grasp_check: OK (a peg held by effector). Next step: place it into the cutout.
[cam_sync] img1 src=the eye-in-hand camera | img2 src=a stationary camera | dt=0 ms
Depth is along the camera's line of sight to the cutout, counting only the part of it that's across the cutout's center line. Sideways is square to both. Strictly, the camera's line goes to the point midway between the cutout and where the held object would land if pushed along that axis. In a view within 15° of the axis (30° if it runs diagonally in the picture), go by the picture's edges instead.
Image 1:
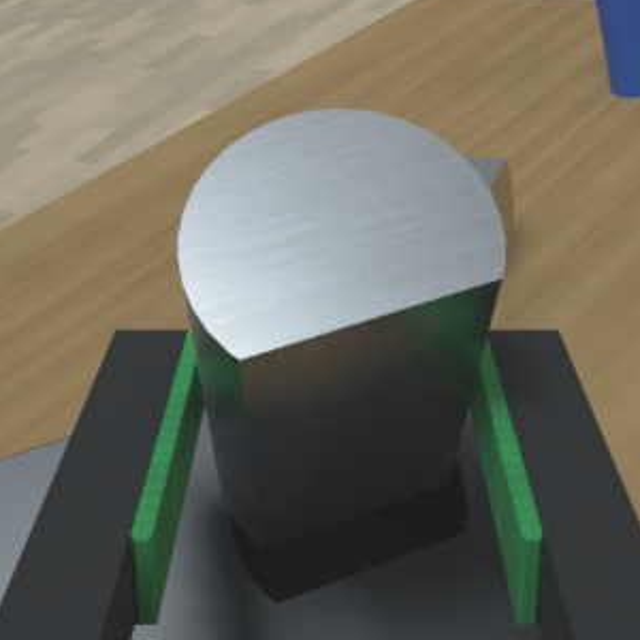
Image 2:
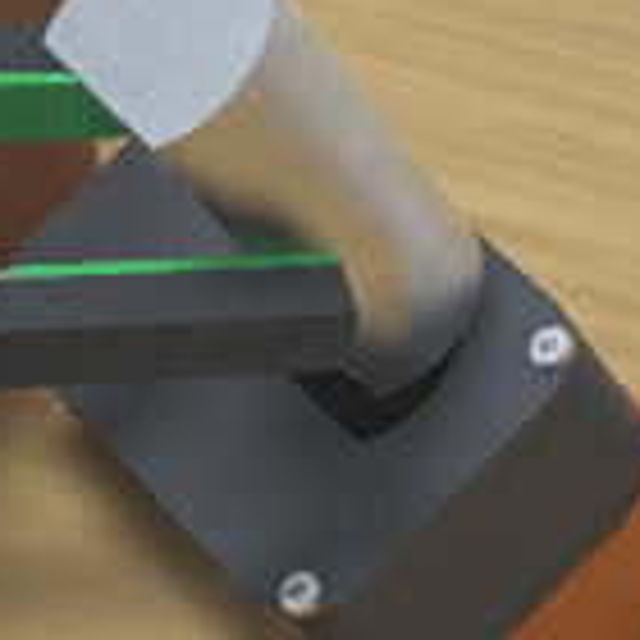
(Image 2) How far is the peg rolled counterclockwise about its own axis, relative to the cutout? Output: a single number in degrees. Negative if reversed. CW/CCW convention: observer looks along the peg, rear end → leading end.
-1

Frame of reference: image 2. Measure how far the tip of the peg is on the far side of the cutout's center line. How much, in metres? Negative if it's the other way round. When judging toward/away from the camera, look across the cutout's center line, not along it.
0.000

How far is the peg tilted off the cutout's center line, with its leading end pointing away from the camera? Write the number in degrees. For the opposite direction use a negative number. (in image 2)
1
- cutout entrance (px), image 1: x=347, y=500
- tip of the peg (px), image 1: x=334, y=451
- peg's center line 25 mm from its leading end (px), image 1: x=337, y=377
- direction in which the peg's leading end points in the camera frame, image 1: [-0.02, 0.62, 0.79]
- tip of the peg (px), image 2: x=373, y=298
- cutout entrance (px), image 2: x=355, y=343
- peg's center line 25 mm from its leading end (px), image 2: x=284, y=195
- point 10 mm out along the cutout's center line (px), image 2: x=320, y=304
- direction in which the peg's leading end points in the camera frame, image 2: [0.35, 0.38, 0.86]
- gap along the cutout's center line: 0.004 m
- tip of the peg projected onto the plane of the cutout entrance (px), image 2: x=386, y=314
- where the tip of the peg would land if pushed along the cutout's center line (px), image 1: x=334, y=461

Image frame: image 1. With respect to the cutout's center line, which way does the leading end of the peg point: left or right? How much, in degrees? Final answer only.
1° left
